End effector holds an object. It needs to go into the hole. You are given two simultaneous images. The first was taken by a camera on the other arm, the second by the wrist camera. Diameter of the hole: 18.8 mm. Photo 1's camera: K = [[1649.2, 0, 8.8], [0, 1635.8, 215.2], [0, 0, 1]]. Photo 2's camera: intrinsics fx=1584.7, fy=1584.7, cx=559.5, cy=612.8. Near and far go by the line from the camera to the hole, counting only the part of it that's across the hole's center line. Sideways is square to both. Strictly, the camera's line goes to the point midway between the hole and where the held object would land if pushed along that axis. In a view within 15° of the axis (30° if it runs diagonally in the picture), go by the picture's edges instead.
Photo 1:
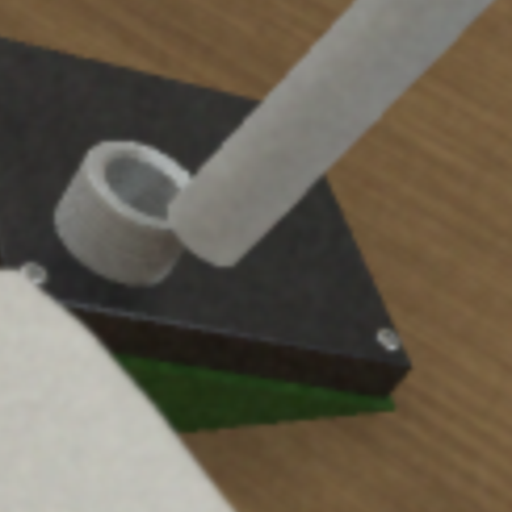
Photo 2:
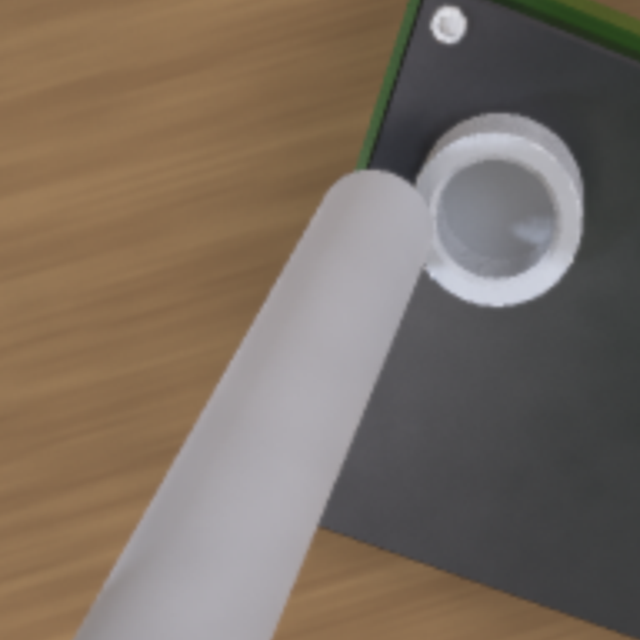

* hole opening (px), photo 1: [147, 184]
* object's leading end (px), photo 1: [202, 232]
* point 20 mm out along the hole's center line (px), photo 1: [192, 112]
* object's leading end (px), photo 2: [376, 225]
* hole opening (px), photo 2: [494, 222]
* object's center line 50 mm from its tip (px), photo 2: [301, 380]
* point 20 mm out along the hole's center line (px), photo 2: [485, 256]
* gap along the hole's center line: 4 mm
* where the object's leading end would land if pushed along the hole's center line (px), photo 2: [380, 218]
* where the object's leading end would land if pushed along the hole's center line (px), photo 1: [193, 246]
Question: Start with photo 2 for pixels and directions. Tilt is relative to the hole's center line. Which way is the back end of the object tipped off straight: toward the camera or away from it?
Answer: The back end is tipped away from the camera.
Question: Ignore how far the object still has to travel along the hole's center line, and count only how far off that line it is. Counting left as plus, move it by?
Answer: -17 mm
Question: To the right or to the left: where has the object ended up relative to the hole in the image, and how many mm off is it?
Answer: To the left, 17 mm
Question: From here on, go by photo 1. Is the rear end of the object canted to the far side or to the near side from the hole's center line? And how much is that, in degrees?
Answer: far side, 5°
